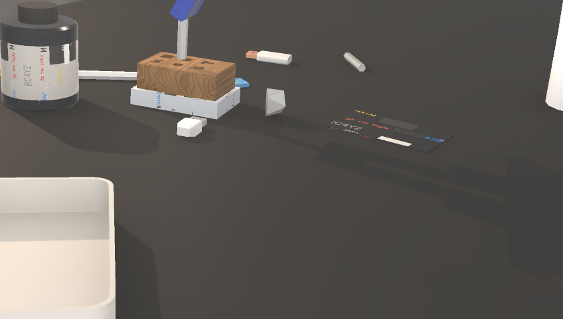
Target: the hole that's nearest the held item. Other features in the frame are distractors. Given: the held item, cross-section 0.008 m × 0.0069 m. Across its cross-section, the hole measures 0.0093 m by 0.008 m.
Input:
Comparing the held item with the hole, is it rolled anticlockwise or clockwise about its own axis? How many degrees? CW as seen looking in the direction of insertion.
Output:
Unclear from this view: somewhere between 24° clockwise and 22° anticlockwise. I'd look again from closer, or from another side.

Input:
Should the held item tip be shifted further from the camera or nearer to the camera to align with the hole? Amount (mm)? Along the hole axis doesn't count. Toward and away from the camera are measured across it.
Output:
Hard to tell from this view: probably between 2.0 mm nearer and 11.0 mm further. I'd look again from closer, or from another side.

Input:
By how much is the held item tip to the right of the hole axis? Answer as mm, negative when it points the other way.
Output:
2.9

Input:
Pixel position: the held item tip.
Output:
(181, 58)

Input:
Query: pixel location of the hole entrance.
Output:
(178, 64)

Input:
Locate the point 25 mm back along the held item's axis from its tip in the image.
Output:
(182, 26)

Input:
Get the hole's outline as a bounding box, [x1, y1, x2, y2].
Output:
[172, 63, 183, 66]

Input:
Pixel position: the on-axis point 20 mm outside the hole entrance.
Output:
(178, 39)

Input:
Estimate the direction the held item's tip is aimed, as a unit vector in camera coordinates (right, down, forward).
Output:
[-0.08, 0.93, 0.36]

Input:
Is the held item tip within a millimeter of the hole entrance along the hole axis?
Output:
No

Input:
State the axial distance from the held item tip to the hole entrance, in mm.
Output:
5.5 mm

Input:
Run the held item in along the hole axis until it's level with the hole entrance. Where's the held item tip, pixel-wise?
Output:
(181, 65)

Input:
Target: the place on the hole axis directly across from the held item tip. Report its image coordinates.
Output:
(178, 57)

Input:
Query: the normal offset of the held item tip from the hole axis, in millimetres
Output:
3.1 mm
